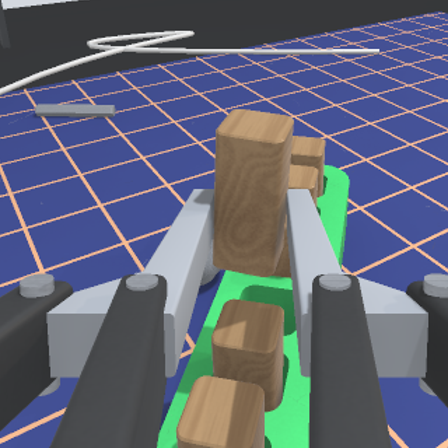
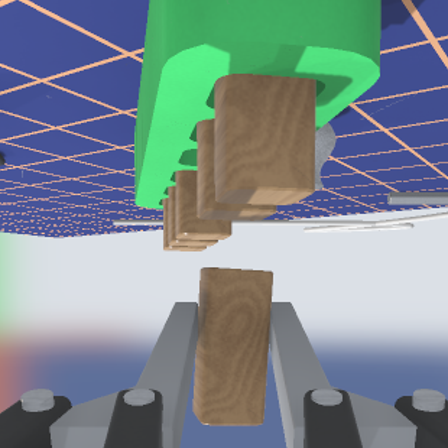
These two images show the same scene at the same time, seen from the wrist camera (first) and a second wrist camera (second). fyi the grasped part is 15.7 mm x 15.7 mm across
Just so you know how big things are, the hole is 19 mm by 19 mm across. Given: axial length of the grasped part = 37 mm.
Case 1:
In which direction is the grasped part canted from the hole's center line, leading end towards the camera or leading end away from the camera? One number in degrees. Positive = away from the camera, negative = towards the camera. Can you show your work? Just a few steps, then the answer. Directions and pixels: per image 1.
If it were straight, the grasped part would be seen about 52° from end-on
It's seen about 53° from end-on
Its back end leans 53 - 52 = 1° away from the camera, so its leading end points towards the camera
Answer: -1
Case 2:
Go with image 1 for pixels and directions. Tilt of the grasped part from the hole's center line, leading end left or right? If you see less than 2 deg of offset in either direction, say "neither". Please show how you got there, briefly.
Leading end at (248,255)
30 mm back along its center line: (254,149)
If it were straight, that would be at (247,151)
The difference has a component of 7.7 px right
At about 4.28 px/mm, that's 7.7 / 4.28 = 1.8 mm
Its back end leans asin(1.8 / 30) = 3° that way, so its leading end points left
Answer: left
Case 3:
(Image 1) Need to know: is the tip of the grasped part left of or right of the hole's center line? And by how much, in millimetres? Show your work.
Leading end at (248,255), hole at (268,309)
Gap along the axis ≈ 29.3 mm
Pushed straight in, it lands at (250,340)
Its miss has a component of 18.1 px left
Scale that way ≈ 3.48 px/mm
Offset = 18.1 / 3.48 = 5.2 mm
Answer: 5.2 mm left
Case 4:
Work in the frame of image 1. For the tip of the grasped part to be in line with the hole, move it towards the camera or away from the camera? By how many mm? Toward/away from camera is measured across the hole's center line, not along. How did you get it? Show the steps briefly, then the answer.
Image 1: leading end at (248,255), hole at (268,309)
Image 2: leading end at (236,269), hole at (216,158)
Let g be the gap along the axis, d the offset away from image 1's camera, and s the offset to the right in image 1
s ≈ -5.2 mm
In image 1 it looks 13.1 mm out along the axis: 0.72 g + 0.69 d + 0.01 s = 13.1
In image 2 it looks 25.8 mm out along the axis: 0.97 g + 0.23 d + 0.01 s = 25.8
Solving: g = 29.4 mm, d = -11.6 mm
Answer: 11.6 mm away
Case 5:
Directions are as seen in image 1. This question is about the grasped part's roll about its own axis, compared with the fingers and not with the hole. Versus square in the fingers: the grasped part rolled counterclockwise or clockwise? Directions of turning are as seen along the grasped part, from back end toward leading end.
clockwise
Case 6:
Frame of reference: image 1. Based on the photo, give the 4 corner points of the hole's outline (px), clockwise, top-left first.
(244,283), (304,291), (294,338), (228,328)
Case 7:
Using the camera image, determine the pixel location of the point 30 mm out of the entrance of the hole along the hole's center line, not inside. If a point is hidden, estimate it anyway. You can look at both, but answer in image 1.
(268,225)
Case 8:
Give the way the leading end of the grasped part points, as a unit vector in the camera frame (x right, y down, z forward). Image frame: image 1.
[-0.06, 0.92, 0.40]
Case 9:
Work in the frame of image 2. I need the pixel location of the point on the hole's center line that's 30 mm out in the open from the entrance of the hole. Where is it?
(216,274)
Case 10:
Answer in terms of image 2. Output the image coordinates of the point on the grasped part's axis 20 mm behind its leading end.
(231,351)
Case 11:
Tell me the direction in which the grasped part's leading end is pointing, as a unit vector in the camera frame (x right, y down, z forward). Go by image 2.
[0.06, -1.00, -0.08]
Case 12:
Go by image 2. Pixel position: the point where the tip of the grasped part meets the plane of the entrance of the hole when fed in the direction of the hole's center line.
(236,147)
